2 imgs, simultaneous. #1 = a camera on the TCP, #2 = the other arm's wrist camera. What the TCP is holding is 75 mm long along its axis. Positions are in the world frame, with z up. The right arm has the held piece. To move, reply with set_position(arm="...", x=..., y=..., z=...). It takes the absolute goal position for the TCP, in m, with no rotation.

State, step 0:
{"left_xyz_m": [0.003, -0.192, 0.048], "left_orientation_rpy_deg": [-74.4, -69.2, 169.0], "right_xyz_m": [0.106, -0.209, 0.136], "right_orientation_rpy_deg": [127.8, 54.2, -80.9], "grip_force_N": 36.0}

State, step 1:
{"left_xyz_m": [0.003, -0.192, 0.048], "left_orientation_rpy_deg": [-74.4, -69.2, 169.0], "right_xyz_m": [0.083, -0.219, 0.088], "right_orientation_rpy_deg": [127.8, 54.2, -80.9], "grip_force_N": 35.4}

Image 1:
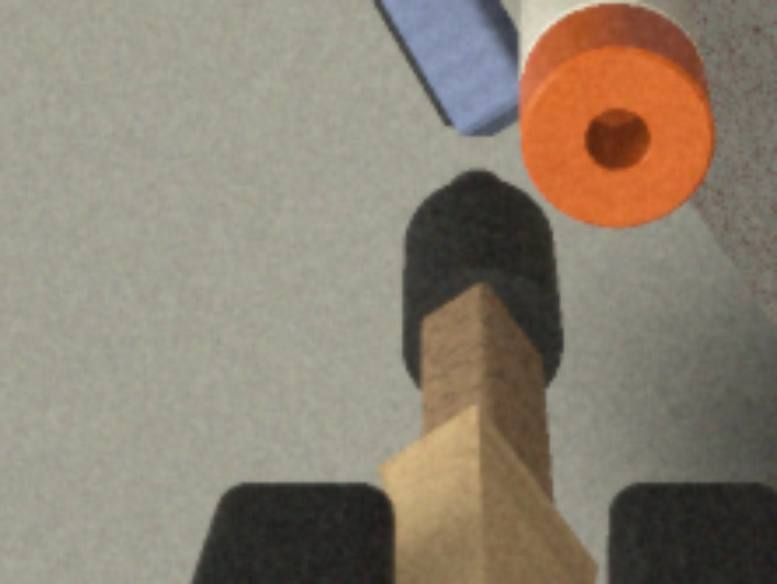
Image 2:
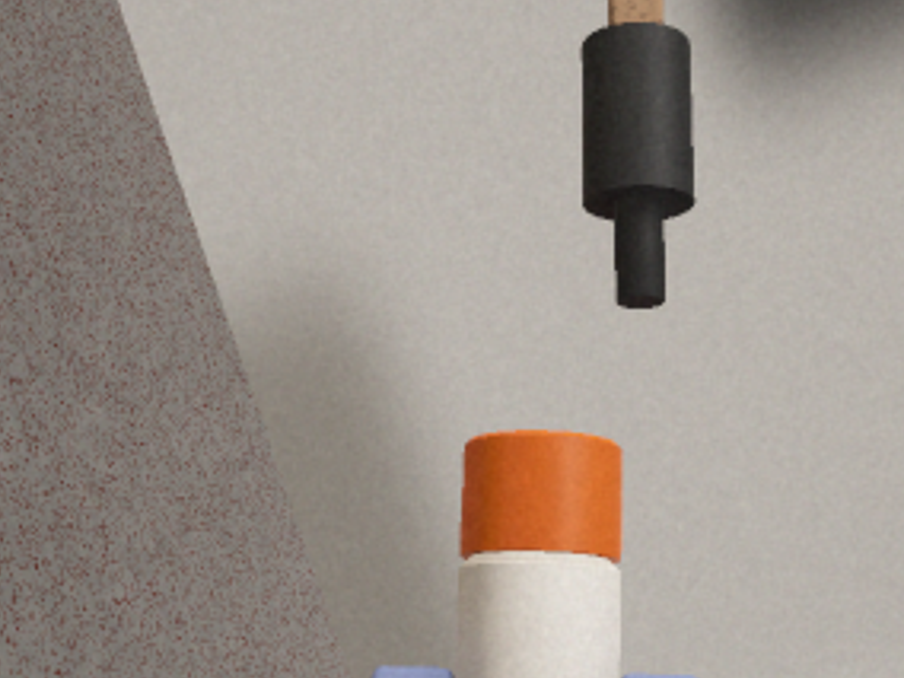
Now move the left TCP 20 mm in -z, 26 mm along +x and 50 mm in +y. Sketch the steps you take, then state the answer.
Now at [0.003, -0.192, 0.048]
Move by [0.026, 0.050, -0.020]
x: 0.003 + 0.026 = 0.029
y: -0.192 + 0.050 = -0.142
z: 0.048 - 0.020 = 0.028
Final answer: set_position(arm="left", x=0.029, y=-0.142, z=0.028)
